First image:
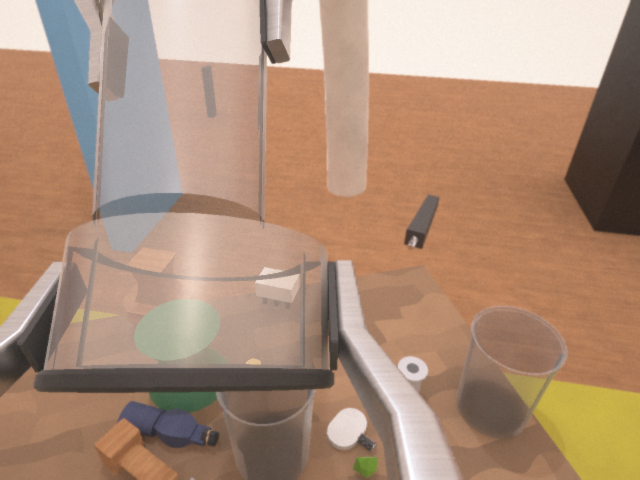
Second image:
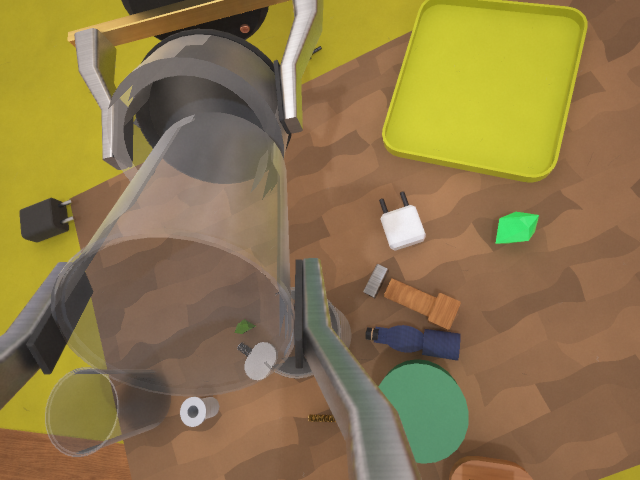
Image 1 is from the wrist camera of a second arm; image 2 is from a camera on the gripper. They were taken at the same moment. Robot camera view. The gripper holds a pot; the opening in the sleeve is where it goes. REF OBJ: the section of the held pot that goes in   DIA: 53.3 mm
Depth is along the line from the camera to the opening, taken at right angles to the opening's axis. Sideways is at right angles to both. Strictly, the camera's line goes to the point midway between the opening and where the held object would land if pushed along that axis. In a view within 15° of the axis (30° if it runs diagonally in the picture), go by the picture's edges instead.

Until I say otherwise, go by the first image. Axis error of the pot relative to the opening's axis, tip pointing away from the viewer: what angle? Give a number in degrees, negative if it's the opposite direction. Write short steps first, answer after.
Tip at (182, 226)
50 mm back along its center line: (187, 96)
If it were straight, that would be at (194, 95)
The difference has a component of 2.3 px away from the viewer
At about 1.6 px/mm, that's 2.3 / 1.6 = 1.4 mm
Its rear end leans asin(1.4 / 50) = 2° that way, so its tip points toward the viewer
Answer: -2
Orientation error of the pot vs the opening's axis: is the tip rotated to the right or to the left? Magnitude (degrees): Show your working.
Tip at (182, 226)
50 mm back along its center line: (187, 96)
If it were straight, that would be at (194, 95)
The difference has a component of 7.6 px to the left
At about 2.9 px/mm, that's 7.6 / 2.9 = 2.6 mm
Its rear end leans asin(2.6 / 50) = 3° that way, so its tip points to the right
Answer: 3 degrees right
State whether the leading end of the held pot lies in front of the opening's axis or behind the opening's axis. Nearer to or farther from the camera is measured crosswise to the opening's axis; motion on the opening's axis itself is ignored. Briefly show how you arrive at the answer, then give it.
The first image: tip at (182, 226), opening at (205, 255)
The second image: tip at (221, 175), opening at (196, 147)
Let g be the gap along the axis, d the offset away from the first image's camera, and s the offset to the right in the first image
s ≈ -7.5 mm
In the first image it looks 9.2 mm out along the axis: 0.97 g - 0.26 d - 0.01 s = 9.2
In the second image it looks 13.2 mm across the axis (right is positive): 0.89 d - 0.46 s = 13.2
Solving: g = 12.3 mm, d = 11.0 mm
Answer: Behind
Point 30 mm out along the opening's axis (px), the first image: (212, 165)
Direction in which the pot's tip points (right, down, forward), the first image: [0.07, 0.95, -0.32]
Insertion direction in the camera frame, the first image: [0.01, 0.95, -0.30]
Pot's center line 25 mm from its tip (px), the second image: (211, 209)
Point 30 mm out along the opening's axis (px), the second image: (177, 184)
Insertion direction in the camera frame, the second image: [0.02, -0.61, 0.79]
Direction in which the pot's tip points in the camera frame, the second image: [-0.04, -0.61, 0.79]
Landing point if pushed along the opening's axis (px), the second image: (226, 160)
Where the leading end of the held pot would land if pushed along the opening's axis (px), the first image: (179, 263)
